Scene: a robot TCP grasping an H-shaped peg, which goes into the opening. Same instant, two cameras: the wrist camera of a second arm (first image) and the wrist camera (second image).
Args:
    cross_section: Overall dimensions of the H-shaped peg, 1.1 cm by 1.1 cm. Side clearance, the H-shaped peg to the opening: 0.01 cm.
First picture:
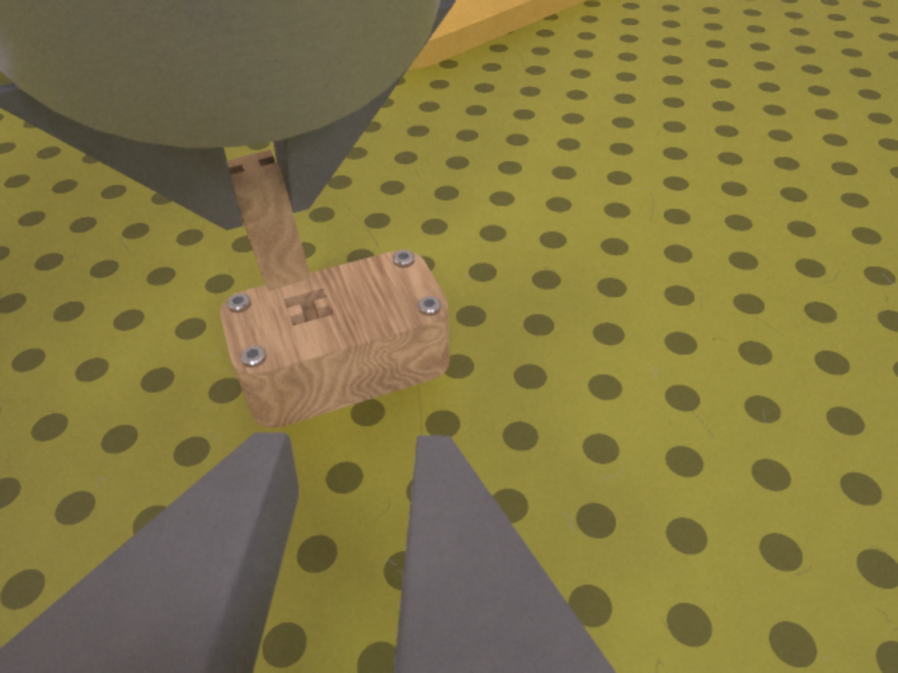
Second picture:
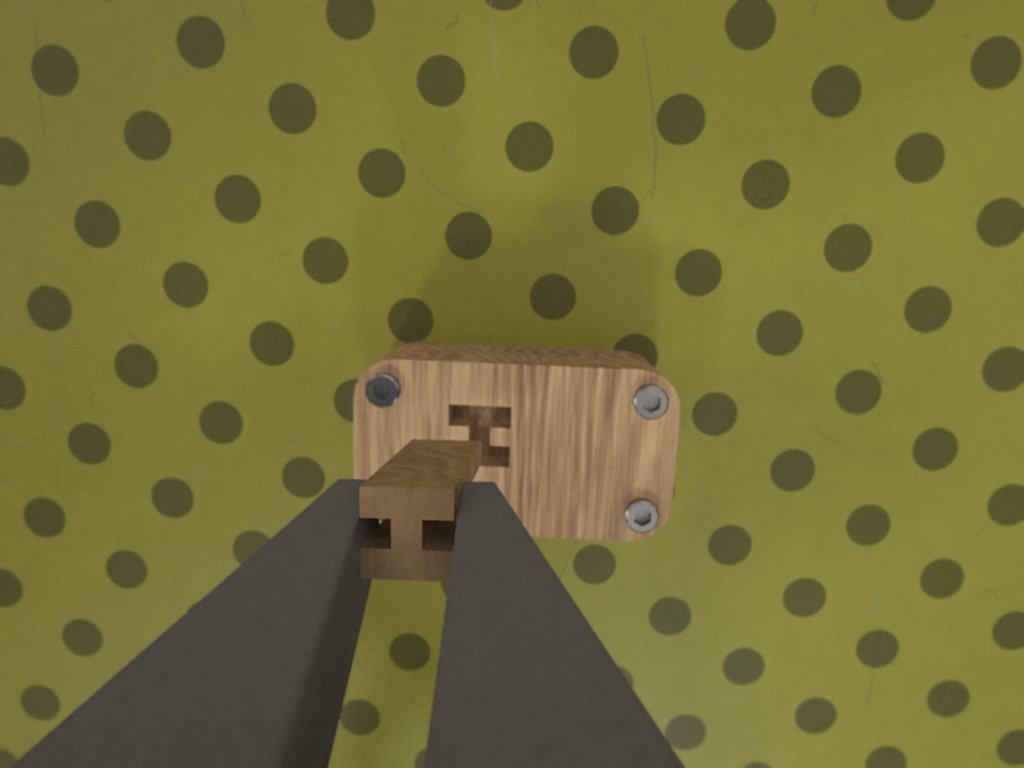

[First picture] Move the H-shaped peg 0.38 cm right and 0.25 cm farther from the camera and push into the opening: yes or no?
No. Swing the H-shaped peg's back end 2° right and 5° closer to the camera, pivoting on its tip. Then make that move, and slide it straight in.
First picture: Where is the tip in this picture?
[284, 273]
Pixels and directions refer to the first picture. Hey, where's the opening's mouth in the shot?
[308, 306]
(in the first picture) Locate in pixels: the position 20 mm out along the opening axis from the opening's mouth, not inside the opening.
[294, 248]
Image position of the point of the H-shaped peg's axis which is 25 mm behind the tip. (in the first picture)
[257, 185]
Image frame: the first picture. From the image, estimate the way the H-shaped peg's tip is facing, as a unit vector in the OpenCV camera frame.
[0.09, 0.74, 0.67]
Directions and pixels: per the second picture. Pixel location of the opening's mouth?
[479, 436]
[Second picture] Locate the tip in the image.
[446, 474]
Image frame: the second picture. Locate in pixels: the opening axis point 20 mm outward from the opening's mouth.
[469, 471]
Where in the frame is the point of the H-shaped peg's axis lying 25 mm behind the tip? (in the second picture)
[415, 521]
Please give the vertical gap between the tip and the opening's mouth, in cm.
1.51 cm
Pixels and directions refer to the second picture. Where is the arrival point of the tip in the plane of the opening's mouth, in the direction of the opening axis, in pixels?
[456, 446]
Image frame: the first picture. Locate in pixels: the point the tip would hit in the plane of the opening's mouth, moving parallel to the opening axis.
[295, 315]
